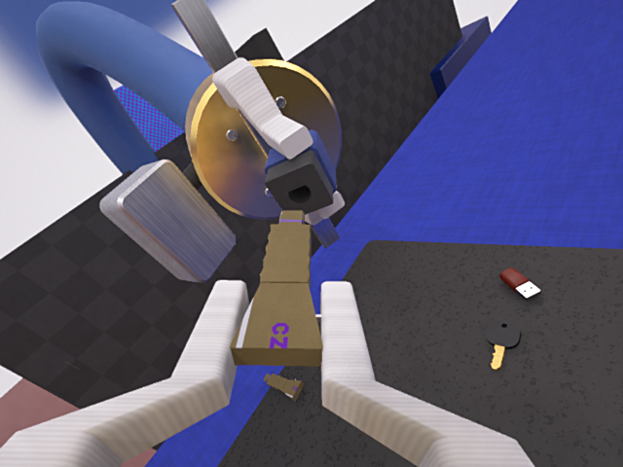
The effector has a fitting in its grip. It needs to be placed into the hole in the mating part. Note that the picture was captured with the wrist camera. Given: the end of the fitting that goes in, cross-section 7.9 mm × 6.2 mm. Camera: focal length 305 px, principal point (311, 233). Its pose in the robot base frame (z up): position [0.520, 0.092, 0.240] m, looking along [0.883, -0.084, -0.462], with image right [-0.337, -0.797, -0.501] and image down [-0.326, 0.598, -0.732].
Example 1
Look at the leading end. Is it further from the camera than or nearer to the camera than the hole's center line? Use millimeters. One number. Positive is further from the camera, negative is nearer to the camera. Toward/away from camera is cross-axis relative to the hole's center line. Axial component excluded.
0
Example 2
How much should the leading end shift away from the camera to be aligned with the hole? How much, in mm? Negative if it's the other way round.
0
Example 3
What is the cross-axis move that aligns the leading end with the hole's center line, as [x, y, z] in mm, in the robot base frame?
[-0.5, -1.2, -0.8]
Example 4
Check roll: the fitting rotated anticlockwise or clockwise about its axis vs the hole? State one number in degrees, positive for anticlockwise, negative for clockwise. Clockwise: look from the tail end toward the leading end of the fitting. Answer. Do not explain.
-27
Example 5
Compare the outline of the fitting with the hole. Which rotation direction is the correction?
Counterclockwise
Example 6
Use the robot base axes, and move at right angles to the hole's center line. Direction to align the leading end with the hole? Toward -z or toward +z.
-z
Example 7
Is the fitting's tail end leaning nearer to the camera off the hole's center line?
yes
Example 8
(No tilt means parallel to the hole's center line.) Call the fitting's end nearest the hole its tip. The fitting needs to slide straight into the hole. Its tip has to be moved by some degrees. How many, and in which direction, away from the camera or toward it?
4 degrees, toward the camera.
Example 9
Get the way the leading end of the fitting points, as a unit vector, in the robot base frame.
[0.90, -0.43, 0.06]
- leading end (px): (292, 216)
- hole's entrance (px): (299, 193)
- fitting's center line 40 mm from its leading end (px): (281, 318)
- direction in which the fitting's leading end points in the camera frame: [0.01, -0.60, 0.80]
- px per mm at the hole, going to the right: 2.8
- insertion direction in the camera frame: [0.03, -0.65, 0.76]
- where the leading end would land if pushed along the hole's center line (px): (295, 193)
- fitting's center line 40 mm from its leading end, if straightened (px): (278, 325)
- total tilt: 4°
